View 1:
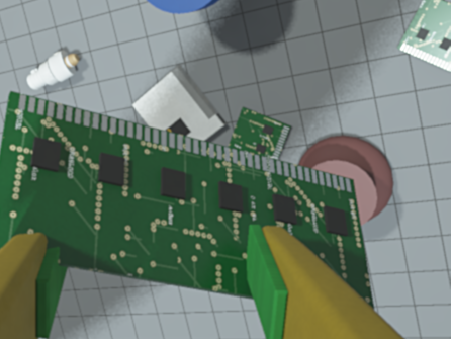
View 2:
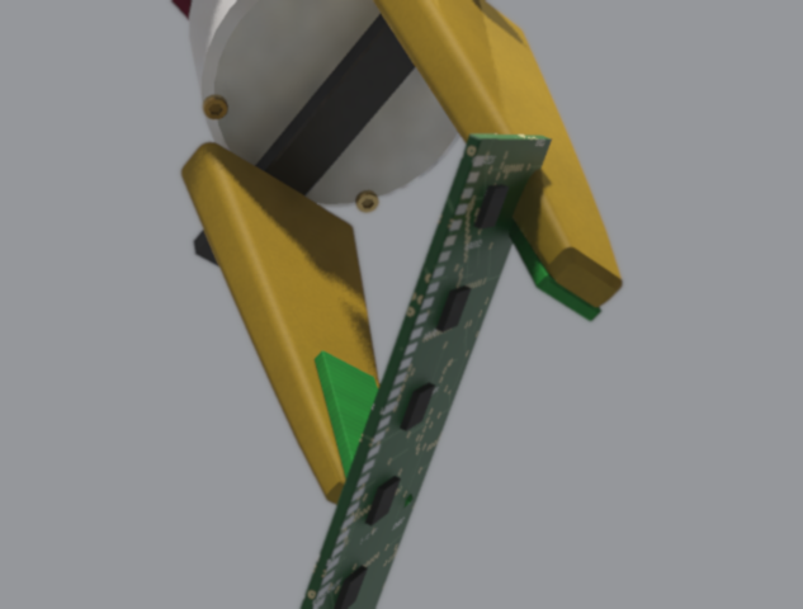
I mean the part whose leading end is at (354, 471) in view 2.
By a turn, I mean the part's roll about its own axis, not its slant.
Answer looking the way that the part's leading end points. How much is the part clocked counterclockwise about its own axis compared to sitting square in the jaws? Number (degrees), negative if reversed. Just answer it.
-23
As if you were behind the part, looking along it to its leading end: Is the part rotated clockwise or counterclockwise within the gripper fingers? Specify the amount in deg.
23° clockwise
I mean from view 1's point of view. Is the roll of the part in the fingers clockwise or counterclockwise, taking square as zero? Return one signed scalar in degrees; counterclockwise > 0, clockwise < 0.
-23
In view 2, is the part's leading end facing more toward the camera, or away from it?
toward
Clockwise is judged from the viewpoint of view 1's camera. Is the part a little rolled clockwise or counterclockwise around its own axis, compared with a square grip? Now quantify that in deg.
23° clockwise
